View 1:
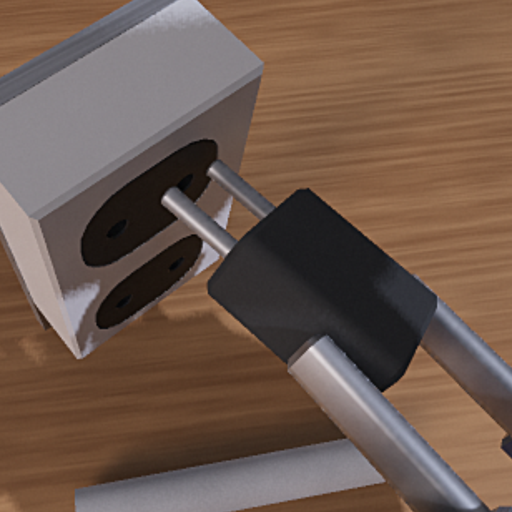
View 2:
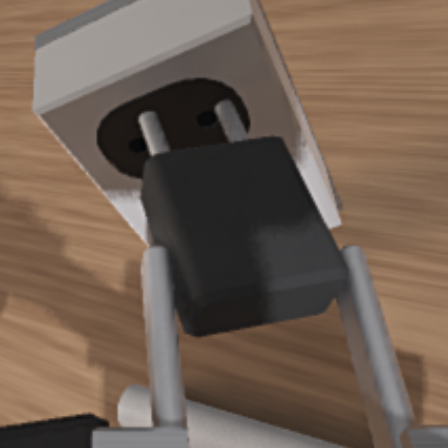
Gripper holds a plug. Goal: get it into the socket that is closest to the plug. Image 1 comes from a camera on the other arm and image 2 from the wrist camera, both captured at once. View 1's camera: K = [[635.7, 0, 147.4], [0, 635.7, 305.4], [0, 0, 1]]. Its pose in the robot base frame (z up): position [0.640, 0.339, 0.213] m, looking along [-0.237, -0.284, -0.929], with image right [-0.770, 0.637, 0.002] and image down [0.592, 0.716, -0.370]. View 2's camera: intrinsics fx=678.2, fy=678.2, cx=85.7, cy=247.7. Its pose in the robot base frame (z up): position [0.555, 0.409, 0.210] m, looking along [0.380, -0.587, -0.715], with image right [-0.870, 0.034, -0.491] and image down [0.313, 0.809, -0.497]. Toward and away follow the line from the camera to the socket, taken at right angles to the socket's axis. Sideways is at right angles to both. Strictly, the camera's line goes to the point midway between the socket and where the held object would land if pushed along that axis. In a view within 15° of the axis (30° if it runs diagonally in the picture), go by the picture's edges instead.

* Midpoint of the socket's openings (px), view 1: [151, 206]
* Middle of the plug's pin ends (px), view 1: [190, 179]
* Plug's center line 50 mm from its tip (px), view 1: [376, 340]
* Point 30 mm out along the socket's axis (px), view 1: [240, 305]
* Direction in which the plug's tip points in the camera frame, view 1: [-0.73, -0.67, 0.14]
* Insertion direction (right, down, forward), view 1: [-0.62, -0.73, 0.29]
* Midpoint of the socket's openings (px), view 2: [172, 133]
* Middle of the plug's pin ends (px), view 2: [185, 110]
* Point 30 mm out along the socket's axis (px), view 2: [183, 226]
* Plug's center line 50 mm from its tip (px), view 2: [258, 286]
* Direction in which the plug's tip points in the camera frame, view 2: [-0.21, -0.81, 0.54]
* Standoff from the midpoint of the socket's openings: 0.4 cm
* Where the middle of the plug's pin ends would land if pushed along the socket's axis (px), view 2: [184, 99]
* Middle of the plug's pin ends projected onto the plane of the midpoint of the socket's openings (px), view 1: [178, 166]

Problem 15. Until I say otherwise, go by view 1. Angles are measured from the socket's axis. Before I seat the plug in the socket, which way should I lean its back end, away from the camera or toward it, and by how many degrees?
Toward the camera, by 10 degrees.

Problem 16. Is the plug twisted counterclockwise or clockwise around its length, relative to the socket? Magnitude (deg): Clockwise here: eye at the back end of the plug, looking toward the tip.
Clockwise, 30°

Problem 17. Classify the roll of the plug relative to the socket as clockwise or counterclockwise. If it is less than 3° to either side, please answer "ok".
Clockwise

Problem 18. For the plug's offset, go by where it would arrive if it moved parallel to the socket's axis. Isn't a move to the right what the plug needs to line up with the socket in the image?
No

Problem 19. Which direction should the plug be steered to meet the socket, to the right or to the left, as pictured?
It should be steered to the left.

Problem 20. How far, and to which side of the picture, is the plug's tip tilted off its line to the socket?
6° to the left

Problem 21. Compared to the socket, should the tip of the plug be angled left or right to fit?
Right.

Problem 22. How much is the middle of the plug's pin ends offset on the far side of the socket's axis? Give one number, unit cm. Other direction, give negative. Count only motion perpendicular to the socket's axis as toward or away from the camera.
-0.6

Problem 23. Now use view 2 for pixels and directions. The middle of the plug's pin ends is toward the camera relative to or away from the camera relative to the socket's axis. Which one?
Toward

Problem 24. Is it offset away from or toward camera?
Toward
